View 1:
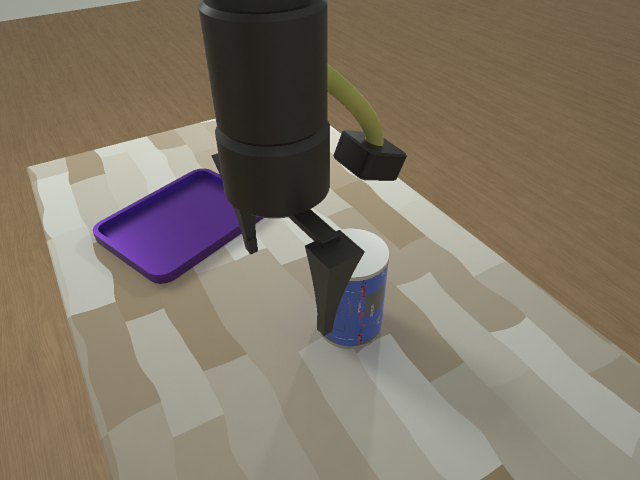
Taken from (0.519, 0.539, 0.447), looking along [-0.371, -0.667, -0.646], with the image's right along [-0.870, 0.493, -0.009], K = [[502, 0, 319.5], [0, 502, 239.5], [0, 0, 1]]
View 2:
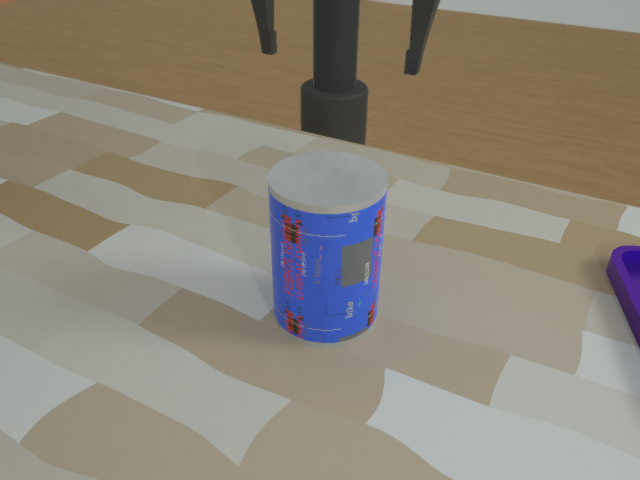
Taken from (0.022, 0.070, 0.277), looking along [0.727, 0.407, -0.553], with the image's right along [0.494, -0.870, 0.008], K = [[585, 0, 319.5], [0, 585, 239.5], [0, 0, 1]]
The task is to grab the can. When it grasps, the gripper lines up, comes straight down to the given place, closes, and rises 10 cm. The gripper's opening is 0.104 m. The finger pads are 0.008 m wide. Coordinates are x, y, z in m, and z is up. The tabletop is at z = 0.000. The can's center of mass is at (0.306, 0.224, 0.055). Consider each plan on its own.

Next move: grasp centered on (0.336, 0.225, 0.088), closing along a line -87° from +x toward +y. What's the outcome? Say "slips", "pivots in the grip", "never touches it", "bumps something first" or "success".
slips

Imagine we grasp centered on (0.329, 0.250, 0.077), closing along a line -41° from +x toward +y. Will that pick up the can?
No

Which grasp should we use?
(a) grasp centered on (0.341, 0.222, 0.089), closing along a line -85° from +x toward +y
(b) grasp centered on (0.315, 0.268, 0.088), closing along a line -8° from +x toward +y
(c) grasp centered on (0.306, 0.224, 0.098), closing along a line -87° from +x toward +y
(c)

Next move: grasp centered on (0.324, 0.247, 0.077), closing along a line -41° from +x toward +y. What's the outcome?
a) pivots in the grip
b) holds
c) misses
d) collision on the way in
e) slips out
e

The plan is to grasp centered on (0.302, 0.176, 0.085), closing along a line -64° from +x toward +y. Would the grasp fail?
Yes

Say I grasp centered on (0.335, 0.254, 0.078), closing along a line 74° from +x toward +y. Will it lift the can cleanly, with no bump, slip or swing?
No.
